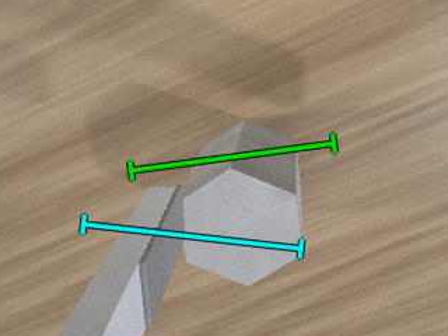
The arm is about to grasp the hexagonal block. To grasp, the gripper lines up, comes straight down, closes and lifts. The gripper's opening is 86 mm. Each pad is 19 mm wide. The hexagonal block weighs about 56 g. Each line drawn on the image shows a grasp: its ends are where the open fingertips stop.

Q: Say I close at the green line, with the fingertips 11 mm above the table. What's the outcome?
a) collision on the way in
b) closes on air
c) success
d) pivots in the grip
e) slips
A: c
